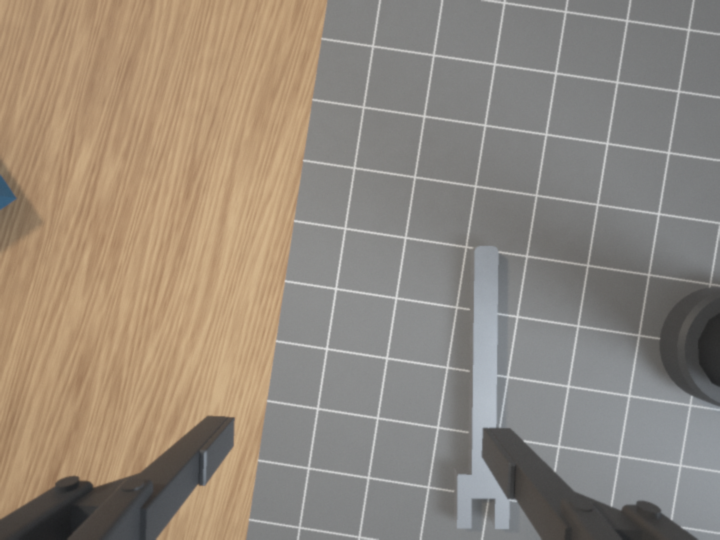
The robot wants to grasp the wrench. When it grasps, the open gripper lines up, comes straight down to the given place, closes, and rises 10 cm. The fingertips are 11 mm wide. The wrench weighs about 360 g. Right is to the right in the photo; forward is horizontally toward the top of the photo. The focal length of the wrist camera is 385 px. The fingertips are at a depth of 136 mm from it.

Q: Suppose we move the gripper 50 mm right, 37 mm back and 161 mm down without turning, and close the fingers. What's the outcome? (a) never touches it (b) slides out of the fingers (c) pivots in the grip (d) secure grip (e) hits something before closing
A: e

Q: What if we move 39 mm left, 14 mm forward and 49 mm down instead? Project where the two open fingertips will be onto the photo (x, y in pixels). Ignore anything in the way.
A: (188, 358) and (368, 365)

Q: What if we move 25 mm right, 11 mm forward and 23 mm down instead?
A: (313, 381) and (526, 390)

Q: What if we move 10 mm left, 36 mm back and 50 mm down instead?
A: (249, 461) and (428, 468)

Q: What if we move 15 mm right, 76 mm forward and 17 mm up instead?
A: (263, 207) and (549, 218)
